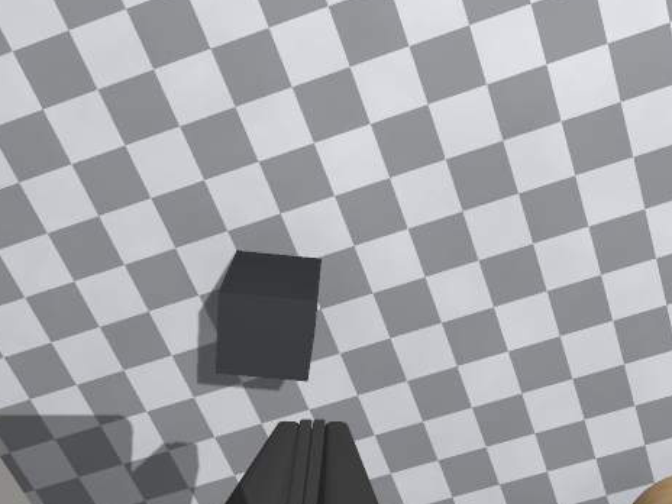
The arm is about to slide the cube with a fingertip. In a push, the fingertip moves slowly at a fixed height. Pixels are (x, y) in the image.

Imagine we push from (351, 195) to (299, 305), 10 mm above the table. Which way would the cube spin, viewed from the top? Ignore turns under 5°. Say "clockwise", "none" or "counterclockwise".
clockwise
